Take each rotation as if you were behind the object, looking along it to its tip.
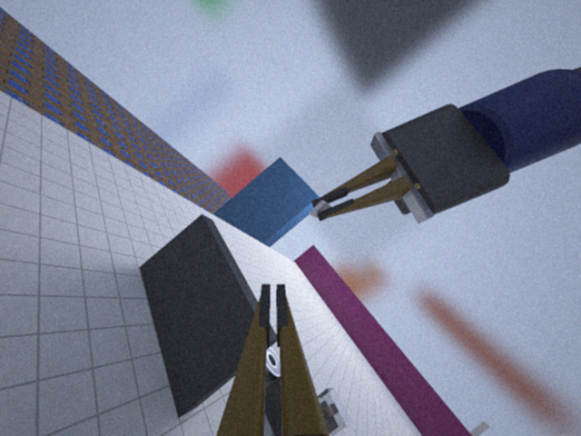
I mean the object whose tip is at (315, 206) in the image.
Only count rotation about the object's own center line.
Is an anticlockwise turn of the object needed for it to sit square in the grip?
Yes
